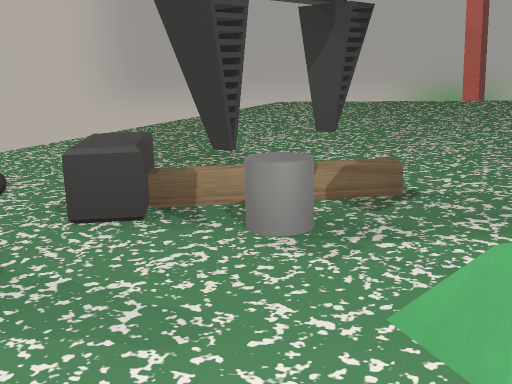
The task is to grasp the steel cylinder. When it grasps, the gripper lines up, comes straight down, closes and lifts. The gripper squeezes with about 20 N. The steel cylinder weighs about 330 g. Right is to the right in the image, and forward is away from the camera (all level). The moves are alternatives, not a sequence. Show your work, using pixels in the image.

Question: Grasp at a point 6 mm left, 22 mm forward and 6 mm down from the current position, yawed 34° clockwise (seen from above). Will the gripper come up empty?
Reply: Open fingertips: (197, 149) and (335, 140)
Their height above the table: 43 mm
Way in: clear.
Between the pads: nothing. They close 4 mm short of it.
Answer: Yes.

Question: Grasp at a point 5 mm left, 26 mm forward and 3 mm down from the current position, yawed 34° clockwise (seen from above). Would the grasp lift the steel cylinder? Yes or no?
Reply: Open fingertips: (198, 143) and (335, 134)
Their height above the table: 46 mm
Way in: clear.
Between the pads: nothing. They close 7 mm short of it.
Answer: No

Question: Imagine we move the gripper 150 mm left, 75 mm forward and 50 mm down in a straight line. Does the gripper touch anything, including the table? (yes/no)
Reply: Path of the gripper's tip: (280, 139) to (54, 206)
Height above the table: 49 mm to -2 mm
After 93 mm, a finger hits the mallet at (202, 169).
Answer: yes
